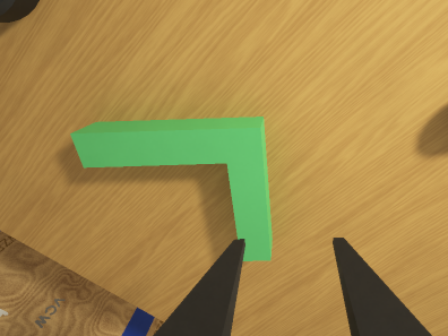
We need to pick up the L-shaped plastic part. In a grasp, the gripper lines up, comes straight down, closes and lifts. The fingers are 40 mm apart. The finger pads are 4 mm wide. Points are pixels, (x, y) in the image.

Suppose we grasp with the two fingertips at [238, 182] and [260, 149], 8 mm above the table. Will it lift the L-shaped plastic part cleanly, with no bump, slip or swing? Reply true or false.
false
